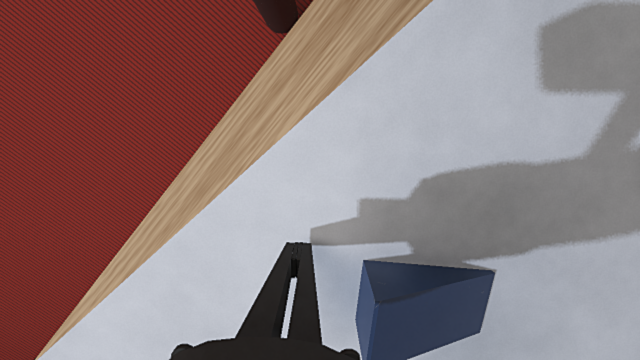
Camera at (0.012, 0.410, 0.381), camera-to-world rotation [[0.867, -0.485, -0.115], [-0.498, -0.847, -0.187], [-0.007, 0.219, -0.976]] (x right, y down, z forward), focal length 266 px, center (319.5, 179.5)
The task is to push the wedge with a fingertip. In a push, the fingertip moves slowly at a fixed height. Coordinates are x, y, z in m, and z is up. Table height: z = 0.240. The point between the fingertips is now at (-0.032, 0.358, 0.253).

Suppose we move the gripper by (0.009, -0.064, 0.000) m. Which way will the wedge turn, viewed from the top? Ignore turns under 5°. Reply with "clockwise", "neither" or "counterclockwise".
counterclockwise

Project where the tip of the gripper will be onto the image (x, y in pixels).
(371, 334)

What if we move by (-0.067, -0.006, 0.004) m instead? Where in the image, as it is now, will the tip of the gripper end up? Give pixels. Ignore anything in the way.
(198, 319)

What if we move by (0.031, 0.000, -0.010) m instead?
(349, 216)
